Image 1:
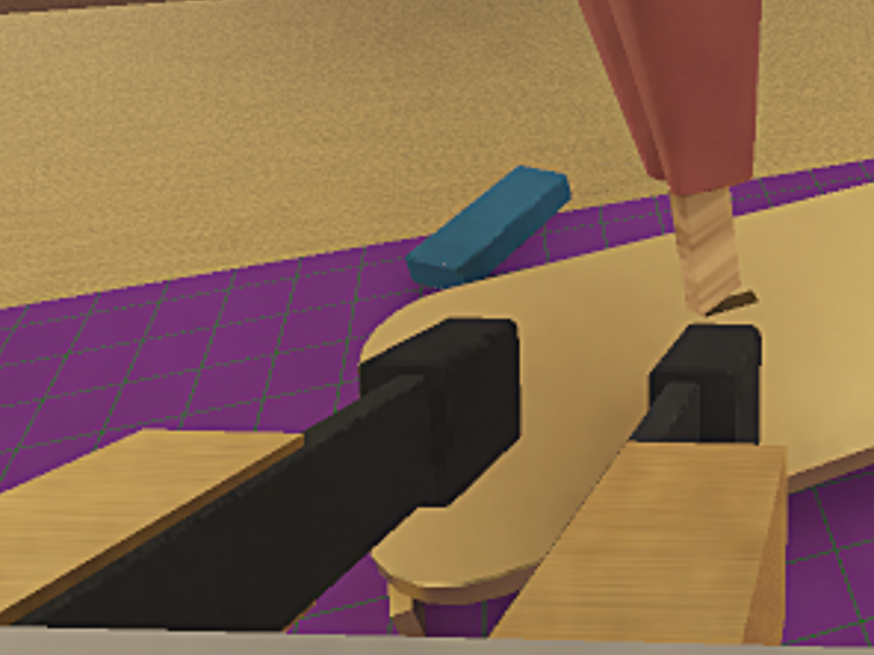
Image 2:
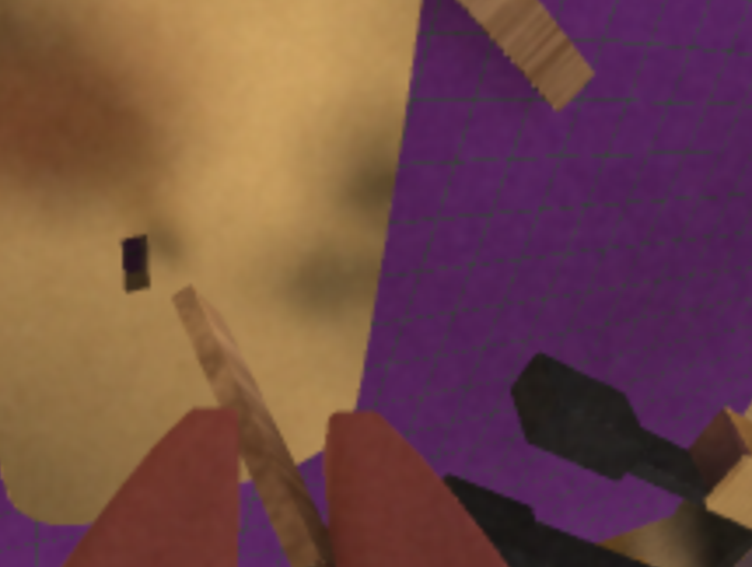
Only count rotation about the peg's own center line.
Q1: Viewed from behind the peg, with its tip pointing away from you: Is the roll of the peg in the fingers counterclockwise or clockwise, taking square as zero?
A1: Counterclockwise
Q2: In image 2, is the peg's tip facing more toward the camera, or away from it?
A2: Away
